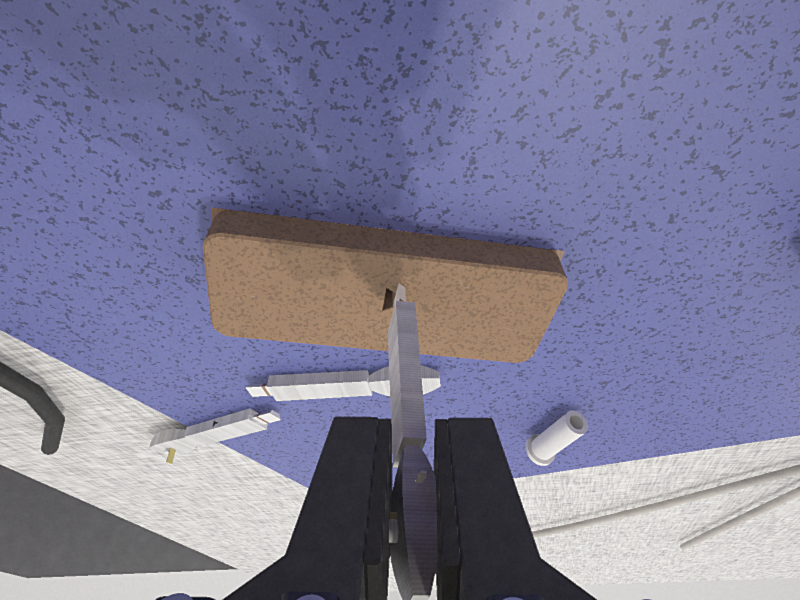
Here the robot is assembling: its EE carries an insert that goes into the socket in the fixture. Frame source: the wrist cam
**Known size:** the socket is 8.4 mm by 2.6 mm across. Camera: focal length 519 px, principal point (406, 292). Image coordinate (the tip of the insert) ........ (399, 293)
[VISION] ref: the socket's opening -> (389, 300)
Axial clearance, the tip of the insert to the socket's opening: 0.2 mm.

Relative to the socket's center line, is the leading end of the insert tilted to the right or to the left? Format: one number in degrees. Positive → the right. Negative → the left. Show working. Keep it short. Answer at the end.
Leading end at (399, 293)
50 mm back along its center line: (410, 472)
If it were straight, that would be at (404, 472)
The difference has a component of 5.9 px to the right
At about 5.32 px/mm, that's 5.9 / 5.32 = 1.1 mm
Its tail end leans asin(1.1 / 50) = 1° that way, so its leading end points to the left
Answer: -1
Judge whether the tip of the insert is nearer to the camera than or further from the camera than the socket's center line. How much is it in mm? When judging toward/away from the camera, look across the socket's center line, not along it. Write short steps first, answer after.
Leading end at (399, 293), socket at (389, 300)
Gap along the axis ≈ 0.2 mm
Pushed straight in, it lands at (399, 292)
Its miss has a component of 7.4 px nearer to the camera
Scale that way ≈ 2.82 px/mm
Offset = 7.4 / 2.82 = 2.6 mm
Answer: 2.6 mm nearer
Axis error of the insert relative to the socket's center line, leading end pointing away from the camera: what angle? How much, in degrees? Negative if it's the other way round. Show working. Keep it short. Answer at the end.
If it were straight, the insert would be seen about 42° from end-on
It's seen about 43° from end-on
Its tail end leans 43 - 42 = 1° further from the camera, so its leading end points nearer to the camera
Answer: -1
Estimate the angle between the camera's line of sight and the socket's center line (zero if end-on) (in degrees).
43
